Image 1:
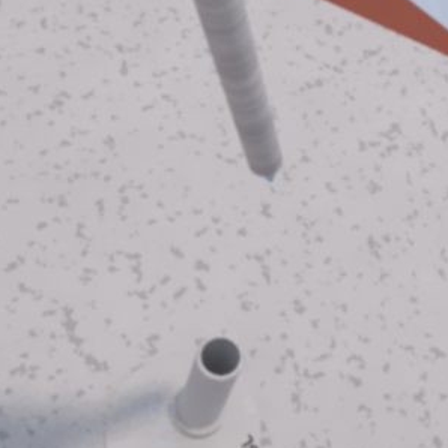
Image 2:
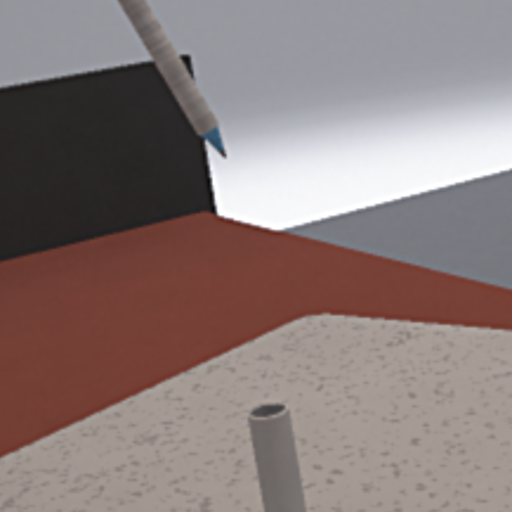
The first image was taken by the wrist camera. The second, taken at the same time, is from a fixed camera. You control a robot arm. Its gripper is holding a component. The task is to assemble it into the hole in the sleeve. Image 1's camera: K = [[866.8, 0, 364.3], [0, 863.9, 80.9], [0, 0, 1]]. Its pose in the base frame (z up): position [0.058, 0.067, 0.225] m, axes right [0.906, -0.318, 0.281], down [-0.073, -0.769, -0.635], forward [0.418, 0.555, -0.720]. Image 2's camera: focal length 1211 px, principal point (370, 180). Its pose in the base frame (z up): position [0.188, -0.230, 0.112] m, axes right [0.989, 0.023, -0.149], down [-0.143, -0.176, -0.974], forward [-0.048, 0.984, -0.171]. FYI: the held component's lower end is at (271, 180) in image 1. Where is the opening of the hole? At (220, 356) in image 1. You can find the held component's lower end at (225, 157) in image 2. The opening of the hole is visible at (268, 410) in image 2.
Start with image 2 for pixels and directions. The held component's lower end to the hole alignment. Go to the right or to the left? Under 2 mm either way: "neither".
neither
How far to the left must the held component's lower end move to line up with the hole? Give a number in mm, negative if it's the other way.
0
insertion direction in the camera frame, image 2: [0.15, 0.97, 0.17]
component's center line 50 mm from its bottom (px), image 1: (239, 72)
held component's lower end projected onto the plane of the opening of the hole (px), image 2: (268, 403)
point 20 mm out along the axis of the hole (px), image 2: (258, 354)
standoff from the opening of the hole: 87 mm
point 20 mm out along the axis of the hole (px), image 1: (231, 328)
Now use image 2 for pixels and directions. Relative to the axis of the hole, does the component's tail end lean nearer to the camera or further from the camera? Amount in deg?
nearer, 2°
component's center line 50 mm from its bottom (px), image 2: (147, 26)
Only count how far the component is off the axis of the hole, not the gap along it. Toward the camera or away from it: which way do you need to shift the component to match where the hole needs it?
Toward
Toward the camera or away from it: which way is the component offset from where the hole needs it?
Away
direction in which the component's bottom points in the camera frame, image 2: [0.48, 0.84, 0.23]
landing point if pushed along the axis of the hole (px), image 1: (213, 336)
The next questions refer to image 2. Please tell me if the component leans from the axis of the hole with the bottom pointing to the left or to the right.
right
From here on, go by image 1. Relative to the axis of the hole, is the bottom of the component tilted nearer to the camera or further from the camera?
further
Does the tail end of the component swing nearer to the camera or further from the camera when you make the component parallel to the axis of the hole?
further
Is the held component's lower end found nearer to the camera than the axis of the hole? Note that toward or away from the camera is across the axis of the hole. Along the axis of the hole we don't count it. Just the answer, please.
no
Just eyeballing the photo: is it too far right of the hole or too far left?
It's too far left.
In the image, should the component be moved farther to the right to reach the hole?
Yes
